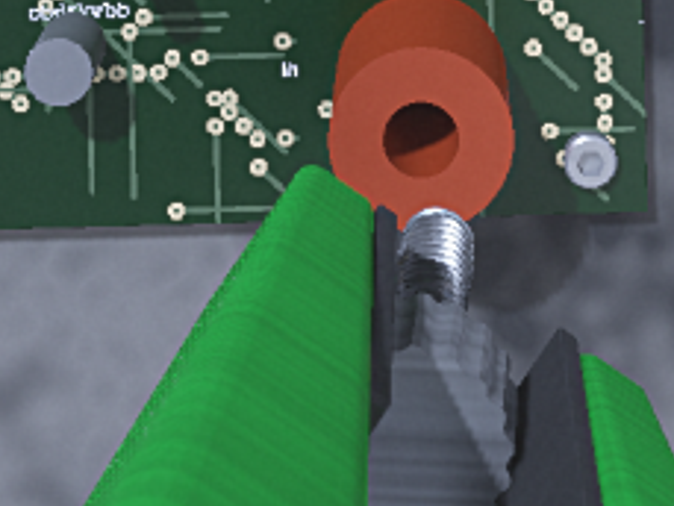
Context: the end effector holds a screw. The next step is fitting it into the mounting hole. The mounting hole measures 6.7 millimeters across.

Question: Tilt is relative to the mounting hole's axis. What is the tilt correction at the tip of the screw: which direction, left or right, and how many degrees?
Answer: Left, 6°

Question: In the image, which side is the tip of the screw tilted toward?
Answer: Right

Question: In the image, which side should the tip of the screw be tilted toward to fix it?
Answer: Left

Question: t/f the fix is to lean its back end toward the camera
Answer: true

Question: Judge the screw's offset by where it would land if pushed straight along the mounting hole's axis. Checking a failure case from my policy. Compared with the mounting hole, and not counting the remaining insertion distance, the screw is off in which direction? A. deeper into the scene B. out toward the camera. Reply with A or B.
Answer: A

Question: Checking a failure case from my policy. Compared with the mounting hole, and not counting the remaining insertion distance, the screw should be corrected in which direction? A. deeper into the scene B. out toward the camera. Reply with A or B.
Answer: B

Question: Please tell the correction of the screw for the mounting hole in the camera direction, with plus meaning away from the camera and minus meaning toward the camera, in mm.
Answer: -2 mm

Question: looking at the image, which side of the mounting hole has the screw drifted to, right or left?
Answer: right

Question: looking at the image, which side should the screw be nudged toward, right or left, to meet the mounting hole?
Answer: left

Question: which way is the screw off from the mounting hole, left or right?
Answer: right
